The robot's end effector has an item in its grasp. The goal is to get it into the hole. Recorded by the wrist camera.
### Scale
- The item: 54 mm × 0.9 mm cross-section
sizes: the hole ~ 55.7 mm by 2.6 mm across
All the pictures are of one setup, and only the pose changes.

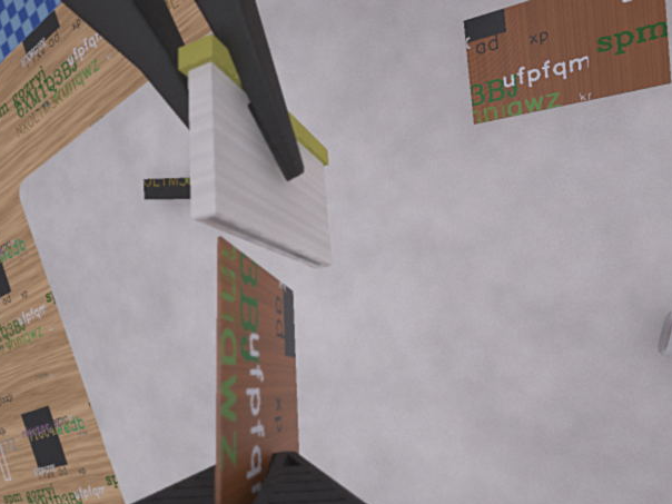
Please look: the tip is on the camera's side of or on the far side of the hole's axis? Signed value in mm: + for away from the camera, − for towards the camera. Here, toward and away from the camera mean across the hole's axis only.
-5.5
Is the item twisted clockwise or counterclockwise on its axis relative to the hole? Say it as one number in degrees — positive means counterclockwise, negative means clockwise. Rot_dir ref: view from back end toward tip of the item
-14
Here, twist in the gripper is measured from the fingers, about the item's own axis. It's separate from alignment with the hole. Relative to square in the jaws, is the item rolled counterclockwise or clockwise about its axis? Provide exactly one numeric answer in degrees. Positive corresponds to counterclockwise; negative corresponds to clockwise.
6
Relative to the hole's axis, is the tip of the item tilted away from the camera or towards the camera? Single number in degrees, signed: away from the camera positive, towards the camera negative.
1
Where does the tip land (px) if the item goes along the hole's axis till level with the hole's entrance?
(262, 242)
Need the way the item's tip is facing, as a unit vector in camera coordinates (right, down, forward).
[-0.06, -0.96, 0.26]

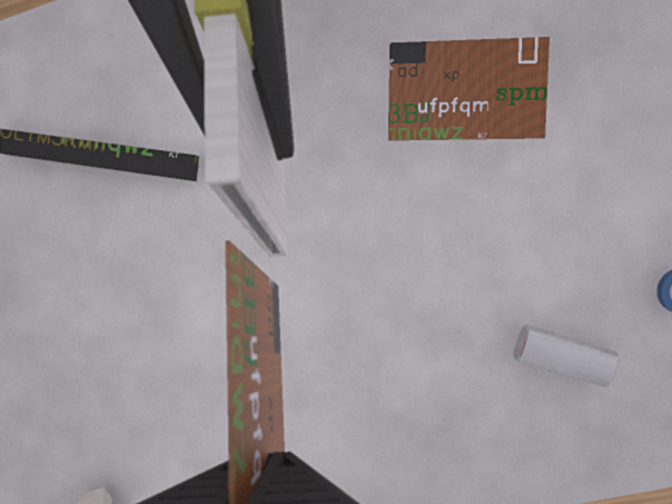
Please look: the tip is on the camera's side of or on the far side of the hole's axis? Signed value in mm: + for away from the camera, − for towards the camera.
-0.4
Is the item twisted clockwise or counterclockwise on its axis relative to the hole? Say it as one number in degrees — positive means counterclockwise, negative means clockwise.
0
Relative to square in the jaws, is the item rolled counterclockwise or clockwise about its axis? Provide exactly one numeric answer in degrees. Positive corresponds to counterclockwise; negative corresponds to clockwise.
0
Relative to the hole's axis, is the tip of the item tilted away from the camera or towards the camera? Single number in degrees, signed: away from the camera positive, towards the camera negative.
-1
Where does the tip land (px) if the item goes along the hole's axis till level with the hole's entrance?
(257, 228)
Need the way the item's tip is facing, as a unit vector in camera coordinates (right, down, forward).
[-0.06, -0.98, 0.20]

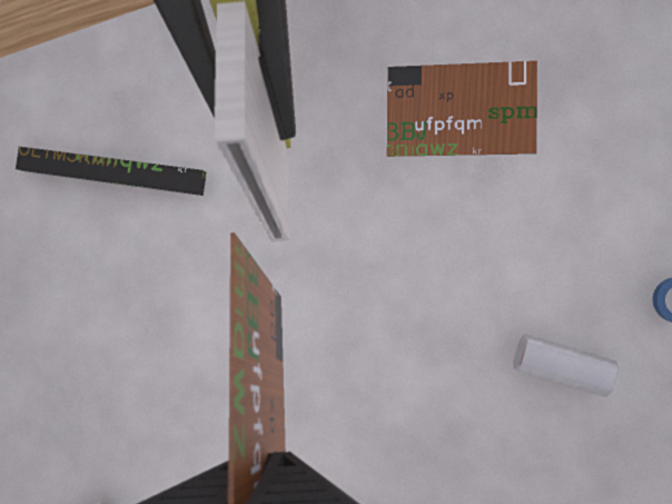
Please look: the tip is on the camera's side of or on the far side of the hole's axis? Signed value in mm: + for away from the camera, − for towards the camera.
0.0
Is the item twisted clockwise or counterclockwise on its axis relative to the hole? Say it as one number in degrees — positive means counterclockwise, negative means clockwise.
0
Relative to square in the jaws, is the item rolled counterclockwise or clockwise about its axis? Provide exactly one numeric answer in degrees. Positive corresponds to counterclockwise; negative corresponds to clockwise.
0
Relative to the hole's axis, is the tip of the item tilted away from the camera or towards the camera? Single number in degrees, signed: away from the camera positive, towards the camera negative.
0
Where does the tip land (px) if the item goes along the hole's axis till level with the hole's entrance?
(260, 202)
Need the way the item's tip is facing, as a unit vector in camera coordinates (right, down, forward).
[-0.06, -0.95, 0.30]

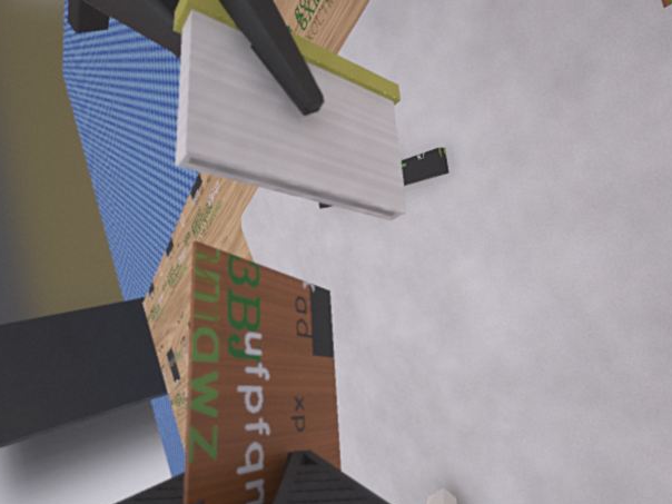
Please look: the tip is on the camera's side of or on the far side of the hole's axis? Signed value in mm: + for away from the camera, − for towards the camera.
13.2
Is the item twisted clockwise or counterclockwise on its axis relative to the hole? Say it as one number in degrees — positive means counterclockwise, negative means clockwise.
-25
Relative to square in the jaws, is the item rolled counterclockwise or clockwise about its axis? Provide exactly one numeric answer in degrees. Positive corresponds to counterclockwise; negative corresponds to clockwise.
26
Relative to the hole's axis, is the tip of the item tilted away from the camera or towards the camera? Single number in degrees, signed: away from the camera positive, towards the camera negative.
-1
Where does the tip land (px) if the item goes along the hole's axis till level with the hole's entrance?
(273, 217)
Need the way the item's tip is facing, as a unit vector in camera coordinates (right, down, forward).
[-0.06, -0.95, 0.30]
